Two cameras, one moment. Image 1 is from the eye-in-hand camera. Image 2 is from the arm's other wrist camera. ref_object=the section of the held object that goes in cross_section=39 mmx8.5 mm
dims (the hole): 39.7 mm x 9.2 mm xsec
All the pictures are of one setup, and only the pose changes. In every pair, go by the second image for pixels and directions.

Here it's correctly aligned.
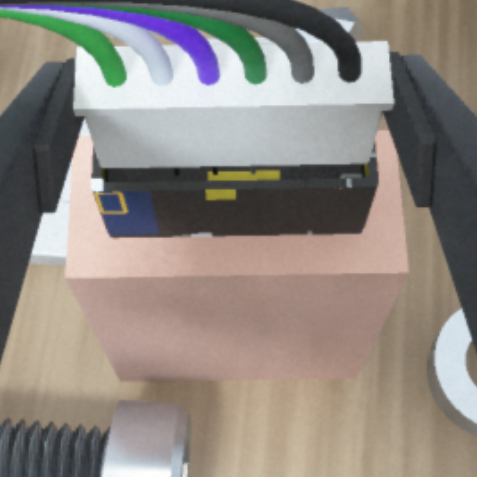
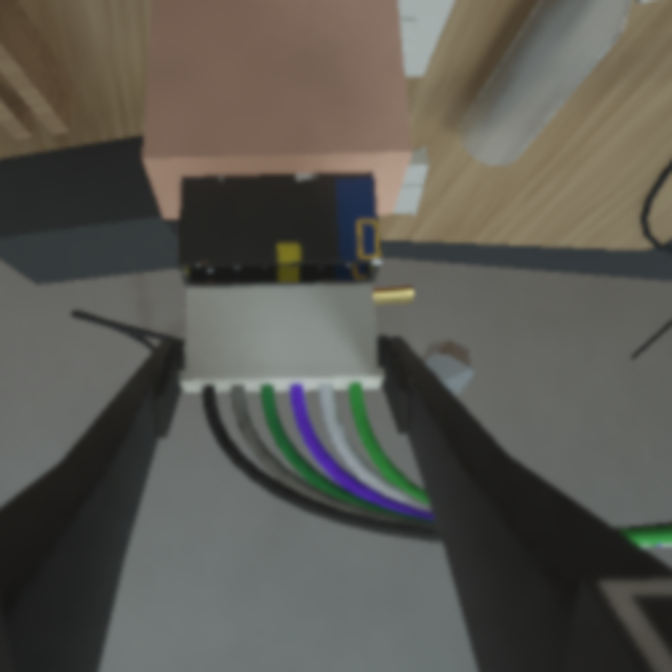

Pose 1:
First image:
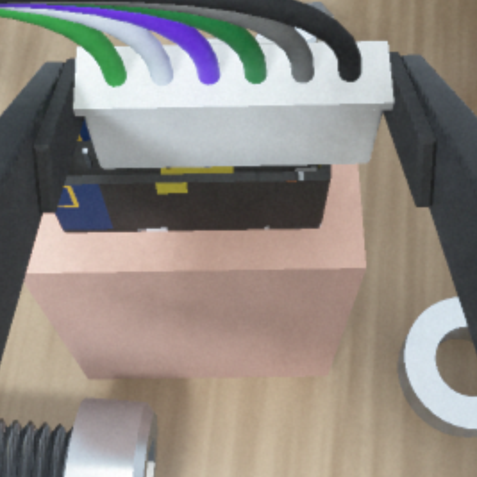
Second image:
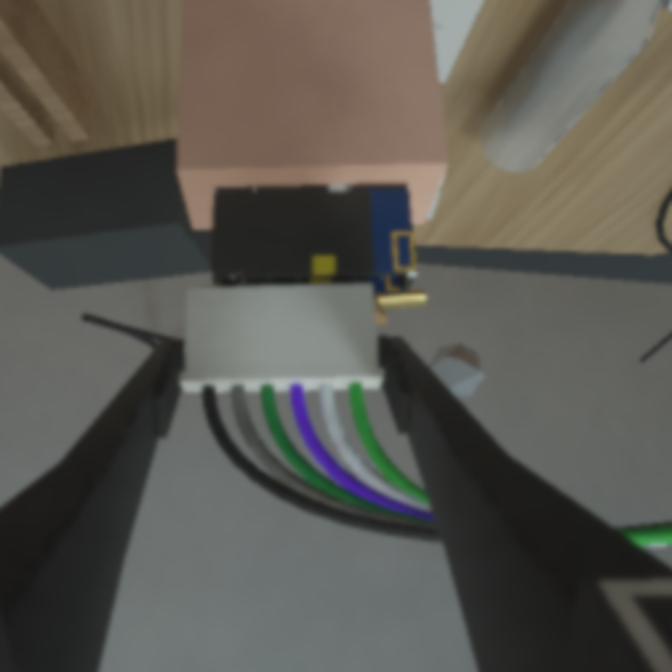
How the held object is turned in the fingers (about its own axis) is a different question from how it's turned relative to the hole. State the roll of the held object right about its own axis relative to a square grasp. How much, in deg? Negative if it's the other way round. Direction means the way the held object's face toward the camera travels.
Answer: 0

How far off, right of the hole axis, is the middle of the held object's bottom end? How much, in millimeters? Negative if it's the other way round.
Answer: -7.2

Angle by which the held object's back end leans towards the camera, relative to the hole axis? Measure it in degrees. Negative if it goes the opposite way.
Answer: 0

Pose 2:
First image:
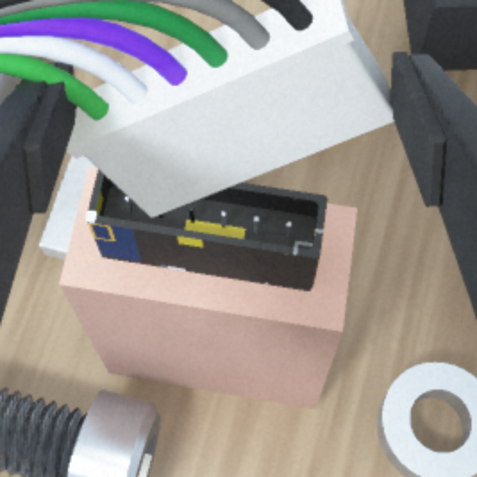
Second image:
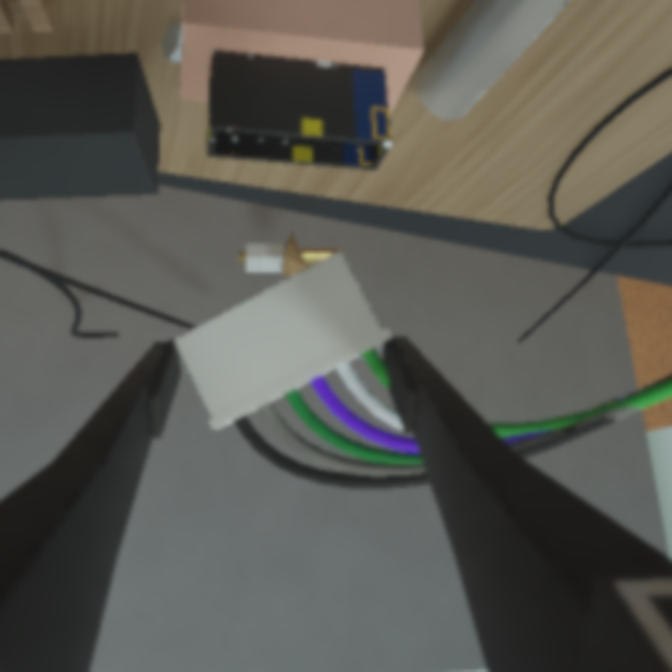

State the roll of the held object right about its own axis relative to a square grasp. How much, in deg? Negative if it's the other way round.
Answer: -6

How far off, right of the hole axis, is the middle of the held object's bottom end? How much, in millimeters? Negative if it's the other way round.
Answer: -9.6

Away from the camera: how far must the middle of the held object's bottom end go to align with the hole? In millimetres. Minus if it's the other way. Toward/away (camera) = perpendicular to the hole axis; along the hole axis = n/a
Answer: +6.0

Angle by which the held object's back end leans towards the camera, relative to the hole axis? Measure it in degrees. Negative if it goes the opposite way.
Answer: -12
